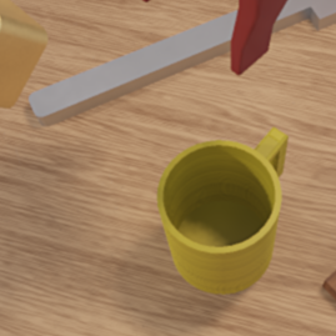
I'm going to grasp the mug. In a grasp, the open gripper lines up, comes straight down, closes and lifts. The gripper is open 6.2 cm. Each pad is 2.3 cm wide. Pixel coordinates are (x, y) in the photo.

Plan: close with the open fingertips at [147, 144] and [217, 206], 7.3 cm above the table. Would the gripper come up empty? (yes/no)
no
